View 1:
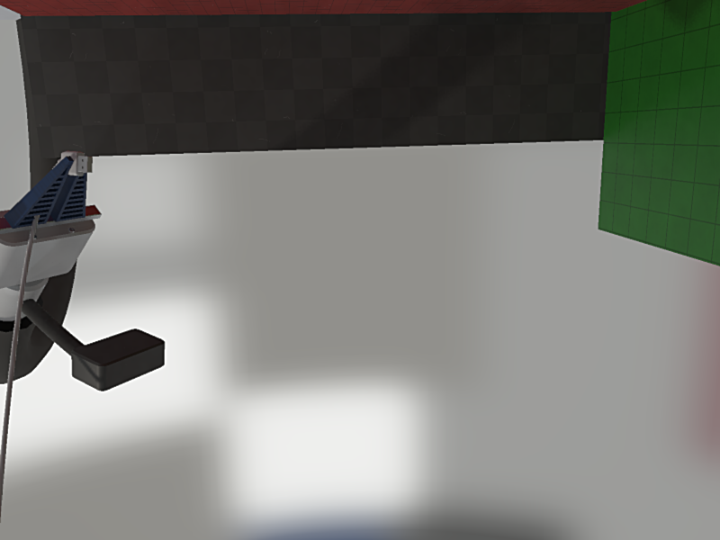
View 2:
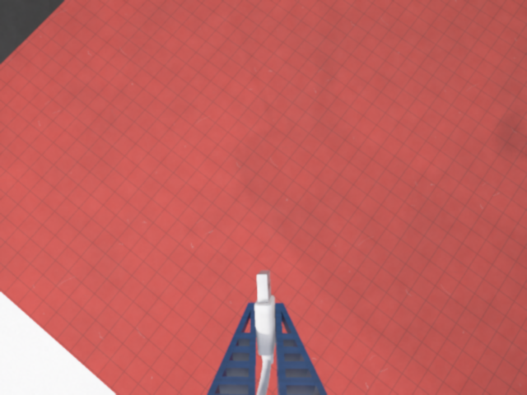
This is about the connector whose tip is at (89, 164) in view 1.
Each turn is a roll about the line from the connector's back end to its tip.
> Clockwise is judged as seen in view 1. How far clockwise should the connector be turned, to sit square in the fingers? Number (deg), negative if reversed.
-9

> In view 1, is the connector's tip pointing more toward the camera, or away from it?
Toward

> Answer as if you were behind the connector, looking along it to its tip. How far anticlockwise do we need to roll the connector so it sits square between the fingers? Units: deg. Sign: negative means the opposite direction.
-9

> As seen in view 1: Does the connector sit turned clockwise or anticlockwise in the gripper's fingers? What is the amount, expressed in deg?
Clockwise, 9°
